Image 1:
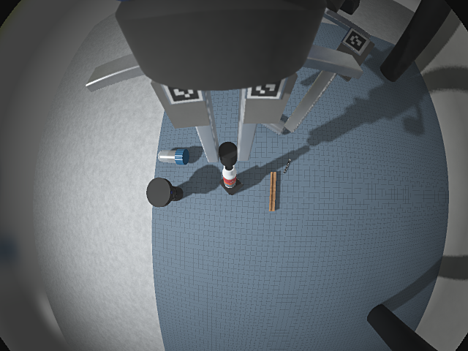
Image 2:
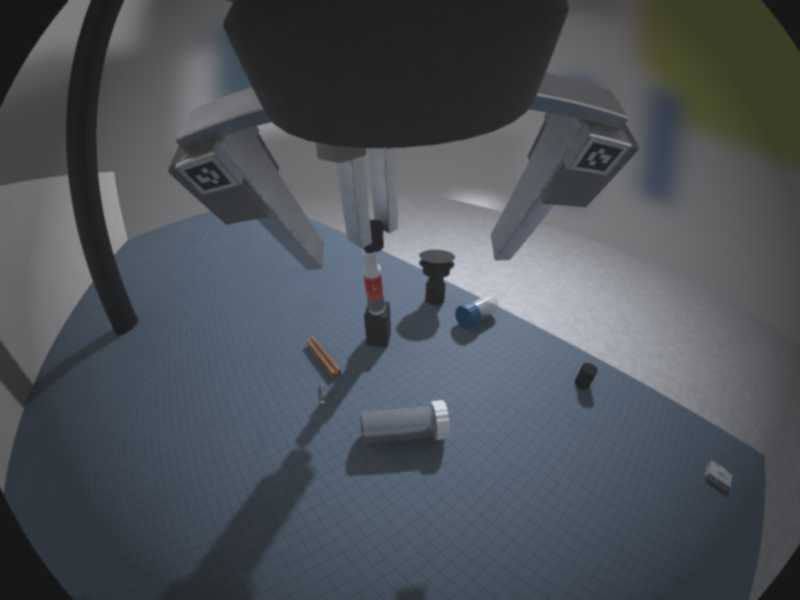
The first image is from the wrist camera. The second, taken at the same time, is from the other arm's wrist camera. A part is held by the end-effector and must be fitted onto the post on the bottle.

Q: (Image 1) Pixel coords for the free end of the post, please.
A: (229, 166)
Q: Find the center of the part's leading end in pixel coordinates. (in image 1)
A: (228, 159)
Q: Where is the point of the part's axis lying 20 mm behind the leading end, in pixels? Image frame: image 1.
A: (227, 150)
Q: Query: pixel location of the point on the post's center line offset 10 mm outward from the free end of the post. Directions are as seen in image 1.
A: (229, 163)
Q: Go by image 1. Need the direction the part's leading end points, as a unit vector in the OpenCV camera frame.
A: [0.01, 0.28, 0.96]
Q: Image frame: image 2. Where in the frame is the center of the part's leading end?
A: (373, 246)
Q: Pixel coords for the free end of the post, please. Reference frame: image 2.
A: (369, 251)
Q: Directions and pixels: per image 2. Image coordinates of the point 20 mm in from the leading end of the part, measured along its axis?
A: (371, 225)
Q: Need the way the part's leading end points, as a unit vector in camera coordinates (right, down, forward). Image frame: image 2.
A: [-0.03, 0.72, 0.69]
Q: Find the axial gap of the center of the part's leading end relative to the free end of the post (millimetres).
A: 7 mm
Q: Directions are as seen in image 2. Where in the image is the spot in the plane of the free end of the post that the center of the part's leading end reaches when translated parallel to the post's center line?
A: (374, 253)
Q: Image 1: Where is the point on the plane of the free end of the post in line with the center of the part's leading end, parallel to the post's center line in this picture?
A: (228, 161)
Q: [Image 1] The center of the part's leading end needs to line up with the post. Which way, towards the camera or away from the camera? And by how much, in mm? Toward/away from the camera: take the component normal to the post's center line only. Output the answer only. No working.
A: Towards, 6 mm
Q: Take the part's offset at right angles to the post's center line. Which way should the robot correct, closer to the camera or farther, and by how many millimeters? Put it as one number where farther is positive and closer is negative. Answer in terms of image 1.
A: -6 mm
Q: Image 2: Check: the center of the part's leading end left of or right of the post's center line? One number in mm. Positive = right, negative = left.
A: 4
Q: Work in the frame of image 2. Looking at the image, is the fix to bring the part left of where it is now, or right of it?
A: The fix is to bring it left.
